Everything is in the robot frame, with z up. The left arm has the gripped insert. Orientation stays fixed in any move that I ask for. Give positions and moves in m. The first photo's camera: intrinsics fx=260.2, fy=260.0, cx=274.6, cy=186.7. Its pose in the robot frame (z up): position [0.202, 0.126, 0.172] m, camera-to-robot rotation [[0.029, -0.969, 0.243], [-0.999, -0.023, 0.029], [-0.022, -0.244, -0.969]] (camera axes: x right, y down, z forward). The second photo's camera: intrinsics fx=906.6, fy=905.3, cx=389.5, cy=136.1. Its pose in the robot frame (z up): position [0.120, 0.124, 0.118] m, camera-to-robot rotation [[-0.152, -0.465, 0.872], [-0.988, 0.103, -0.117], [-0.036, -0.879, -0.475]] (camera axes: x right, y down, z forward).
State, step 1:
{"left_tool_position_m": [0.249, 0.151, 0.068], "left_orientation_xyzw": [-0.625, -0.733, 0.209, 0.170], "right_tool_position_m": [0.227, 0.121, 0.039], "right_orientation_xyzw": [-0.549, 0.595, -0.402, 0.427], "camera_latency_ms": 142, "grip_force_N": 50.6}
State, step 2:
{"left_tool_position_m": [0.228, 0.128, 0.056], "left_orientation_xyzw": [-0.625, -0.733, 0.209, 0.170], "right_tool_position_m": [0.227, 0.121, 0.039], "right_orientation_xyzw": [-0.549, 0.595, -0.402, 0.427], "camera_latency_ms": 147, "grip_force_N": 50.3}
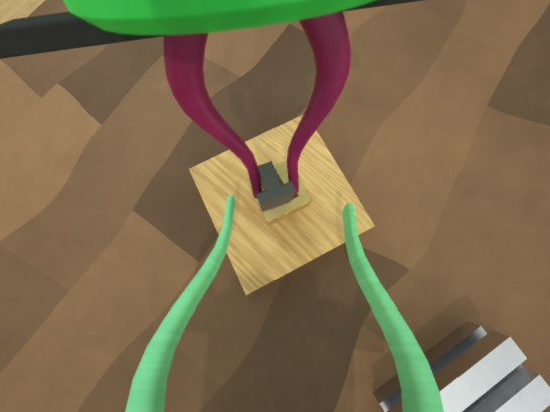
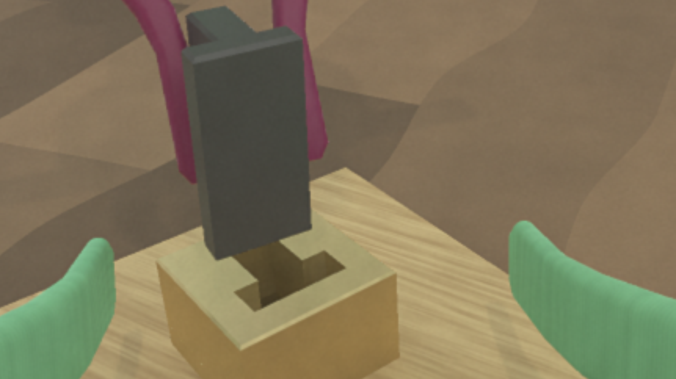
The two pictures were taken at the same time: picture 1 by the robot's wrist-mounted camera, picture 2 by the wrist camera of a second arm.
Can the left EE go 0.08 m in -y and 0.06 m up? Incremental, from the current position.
[0.000, -0.080, 0.060]
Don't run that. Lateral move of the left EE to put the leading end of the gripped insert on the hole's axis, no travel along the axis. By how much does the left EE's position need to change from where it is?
[0.005, -0.003, 0.000]
